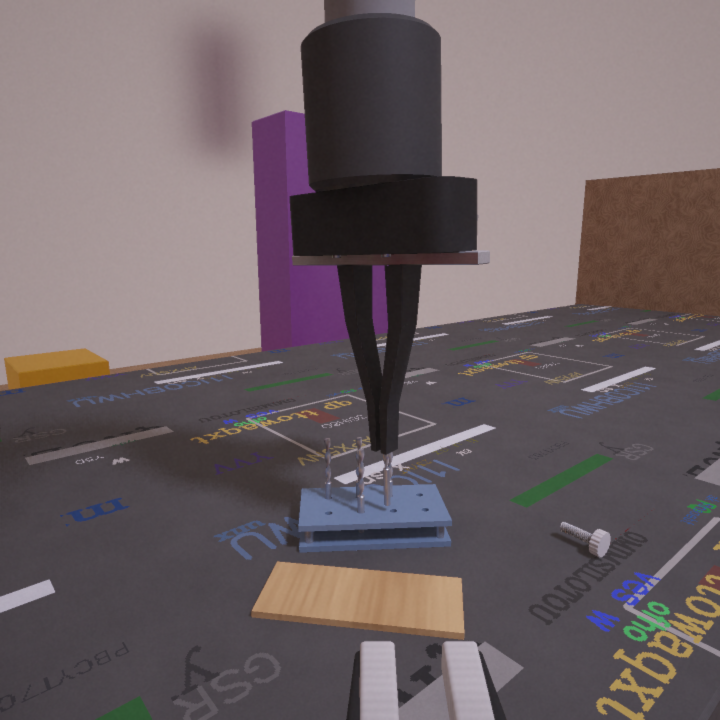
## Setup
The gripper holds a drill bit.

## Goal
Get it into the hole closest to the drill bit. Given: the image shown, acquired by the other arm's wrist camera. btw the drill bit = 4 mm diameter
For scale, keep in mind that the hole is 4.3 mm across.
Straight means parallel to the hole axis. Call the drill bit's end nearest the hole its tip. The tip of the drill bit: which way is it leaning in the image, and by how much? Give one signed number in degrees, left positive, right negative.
-2°
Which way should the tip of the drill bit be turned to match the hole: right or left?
Left
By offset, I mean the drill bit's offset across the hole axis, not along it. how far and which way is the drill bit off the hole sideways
3 mm left
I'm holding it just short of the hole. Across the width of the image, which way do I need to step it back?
To the right.
